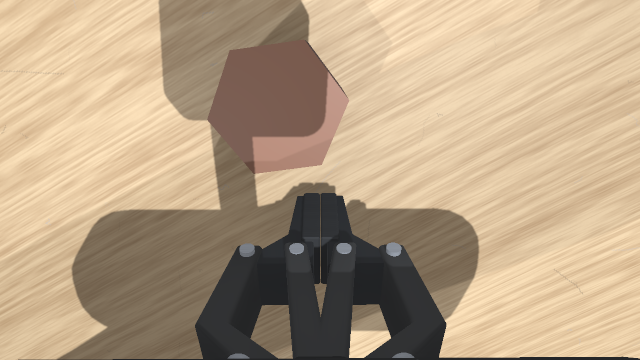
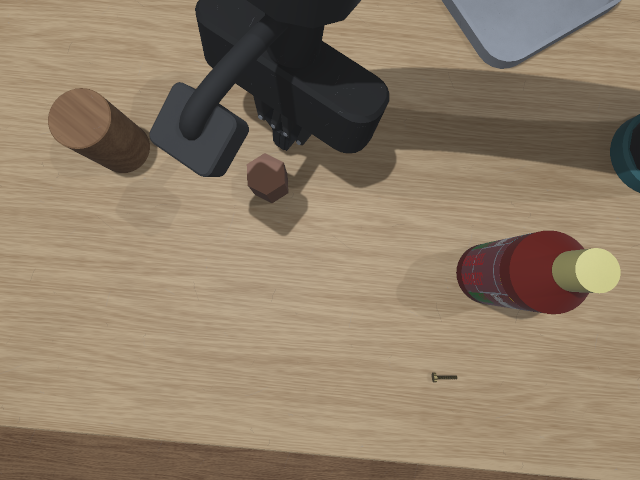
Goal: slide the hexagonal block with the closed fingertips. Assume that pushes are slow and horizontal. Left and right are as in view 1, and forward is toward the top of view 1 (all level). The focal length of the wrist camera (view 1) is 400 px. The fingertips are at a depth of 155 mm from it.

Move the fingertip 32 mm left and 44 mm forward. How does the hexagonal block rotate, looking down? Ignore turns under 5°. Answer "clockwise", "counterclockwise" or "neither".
clockwise

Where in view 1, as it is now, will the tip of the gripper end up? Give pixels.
(230, 99)

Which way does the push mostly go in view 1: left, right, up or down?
up

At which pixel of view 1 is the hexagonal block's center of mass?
(283, 101)

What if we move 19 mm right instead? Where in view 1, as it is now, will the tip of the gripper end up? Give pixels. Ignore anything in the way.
(369, 215)
